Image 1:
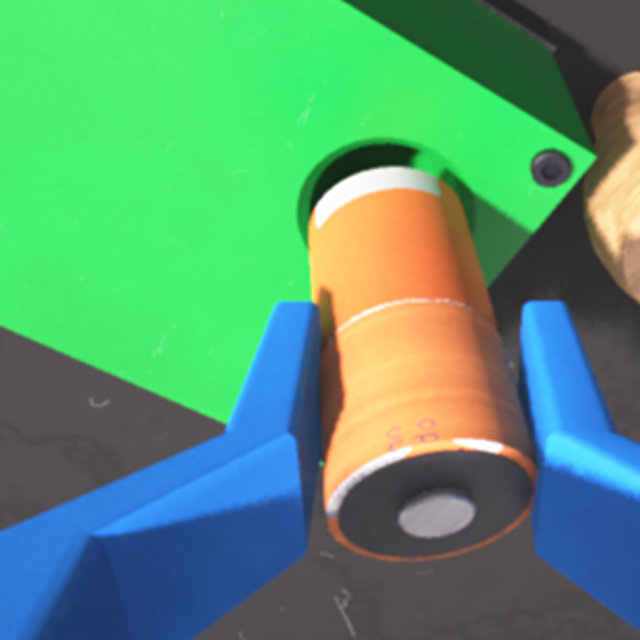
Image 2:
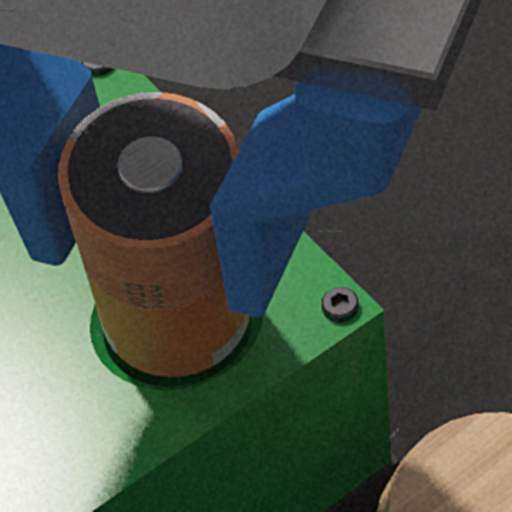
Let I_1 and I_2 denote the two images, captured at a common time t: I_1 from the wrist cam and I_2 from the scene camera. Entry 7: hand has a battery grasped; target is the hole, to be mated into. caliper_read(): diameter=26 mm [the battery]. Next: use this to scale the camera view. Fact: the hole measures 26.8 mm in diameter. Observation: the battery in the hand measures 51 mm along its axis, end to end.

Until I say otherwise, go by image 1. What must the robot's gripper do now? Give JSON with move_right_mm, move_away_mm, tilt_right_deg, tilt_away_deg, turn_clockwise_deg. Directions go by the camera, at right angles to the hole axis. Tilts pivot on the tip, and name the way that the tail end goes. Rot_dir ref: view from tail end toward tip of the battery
{"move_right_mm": -0.3, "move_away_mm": -0.1, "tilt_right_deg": -9, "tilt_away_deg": -9, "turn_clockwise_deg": 0}

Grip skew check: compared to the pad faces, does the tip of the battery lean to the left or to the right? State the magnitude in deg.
9° left
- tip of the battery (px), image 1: [387, 227]
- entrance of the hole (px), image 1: [386, 218]
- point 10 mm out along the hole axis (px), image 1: [383, 251]
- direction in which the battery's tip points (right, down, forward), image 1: [-0.15, -0.61, 0.78]
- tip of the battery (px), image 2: [176, 307]
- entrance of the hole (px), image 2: [177, 316]
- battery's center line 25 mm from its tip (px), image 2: [164, 244]
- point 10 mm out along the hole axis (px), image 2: [168, 282]
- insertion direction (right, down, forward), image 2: [0.01, 0.66, 0.75]
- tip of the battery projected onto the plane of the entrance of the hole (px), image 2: [178, 317]
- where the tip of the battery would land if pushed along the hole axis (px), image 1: [388, 218]

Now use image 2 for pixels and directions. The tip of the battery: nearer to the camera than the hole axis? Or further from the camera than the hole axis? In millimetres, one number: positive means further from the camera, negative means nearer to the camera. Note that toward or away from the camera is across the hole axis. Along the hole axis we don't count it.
0
